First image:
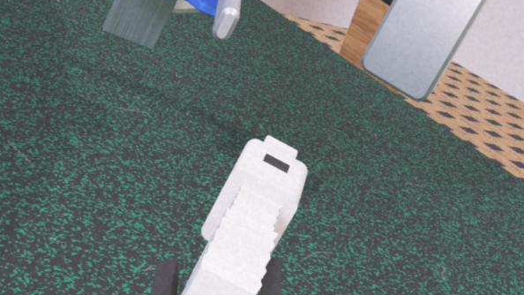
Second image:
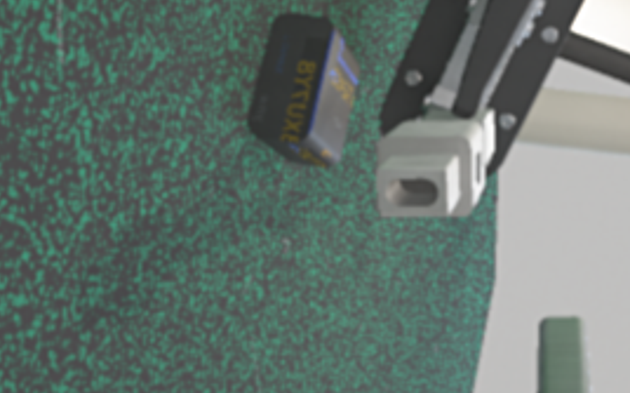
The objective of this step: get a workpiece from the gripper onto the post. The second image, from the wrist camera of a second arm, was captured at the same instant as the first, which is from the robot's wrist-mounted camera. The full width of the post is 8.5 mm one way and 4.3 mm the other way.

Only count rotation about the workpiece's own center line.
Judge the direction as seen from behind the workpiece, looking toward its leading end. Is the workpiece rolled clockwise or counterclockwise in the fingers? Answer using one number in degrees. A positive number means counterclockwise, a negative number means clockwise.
-27.1
